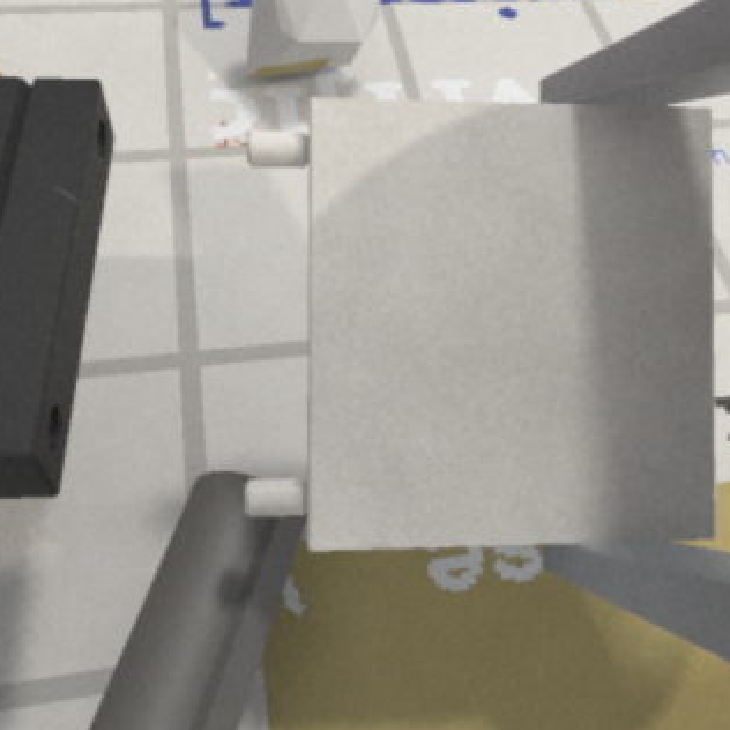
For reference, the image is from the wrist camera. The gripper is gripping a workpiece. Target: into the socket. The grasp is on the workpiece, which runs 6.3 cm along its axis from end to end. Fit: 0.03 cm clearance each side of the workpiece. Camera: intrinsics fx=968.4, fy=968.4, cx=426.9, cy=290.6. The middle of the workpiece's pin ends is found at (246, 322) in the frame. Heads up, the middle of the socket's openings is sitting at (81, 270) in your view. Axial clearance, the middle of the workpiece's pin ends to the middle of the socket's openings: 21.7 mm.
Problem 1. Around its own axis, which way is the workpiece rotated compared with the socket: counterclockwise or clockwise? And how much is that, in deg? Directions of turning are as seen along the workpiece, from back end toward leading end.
counterclockwise, 32°
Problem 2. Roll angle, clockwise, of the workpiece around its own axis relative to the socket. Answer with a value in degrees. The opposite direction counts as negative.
-32
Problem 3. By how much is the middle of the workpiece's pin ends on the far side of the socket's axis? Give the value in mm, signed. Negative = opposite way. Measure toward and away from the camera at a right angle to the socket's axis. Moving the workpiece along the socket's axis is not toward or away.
-2.4
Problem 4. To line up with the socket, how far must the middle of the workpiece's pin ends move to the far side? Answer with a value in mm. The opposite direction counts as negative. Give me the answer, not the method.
2.4
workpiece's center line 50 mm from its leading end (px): (613, 322)
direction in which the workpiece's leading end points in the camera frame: [-0.99, 0.00, -0.11]
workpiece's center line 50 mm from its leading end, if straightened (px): (613, 322)
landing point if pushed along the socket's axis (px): (77, 322)
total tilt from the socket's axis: 0°
